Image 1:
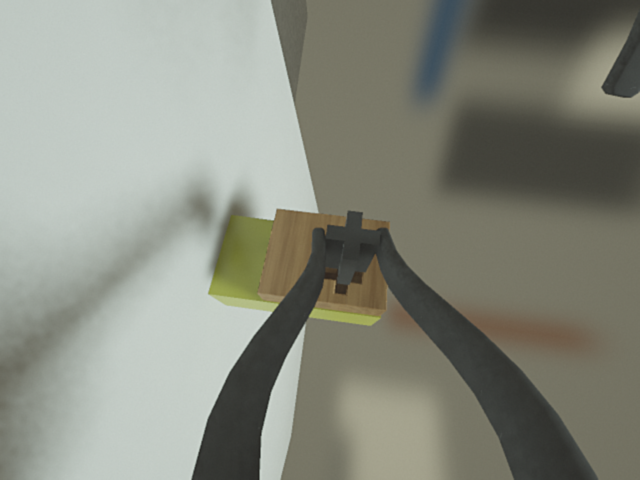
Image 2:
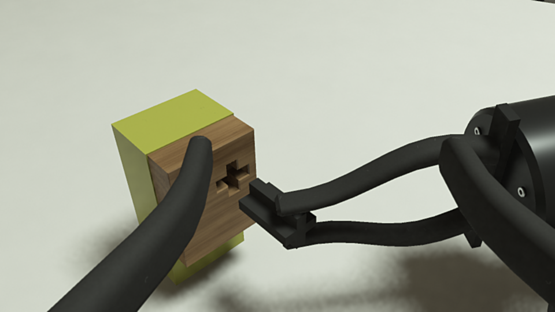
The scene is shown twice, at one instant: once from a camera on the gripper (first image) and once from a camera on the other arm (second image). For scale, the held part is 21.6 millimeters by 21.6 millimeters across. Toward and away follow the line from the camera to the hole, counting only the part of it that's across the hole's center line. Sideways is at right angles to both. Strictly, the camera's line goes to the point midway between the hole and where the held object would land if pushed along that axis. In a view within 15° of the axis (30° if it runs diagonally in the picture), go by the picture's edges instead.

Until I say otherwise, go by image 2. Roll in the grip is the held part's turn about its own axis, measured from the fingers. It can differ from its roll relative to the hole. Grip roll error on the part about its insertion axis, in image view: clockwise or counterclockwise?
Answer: clockwise
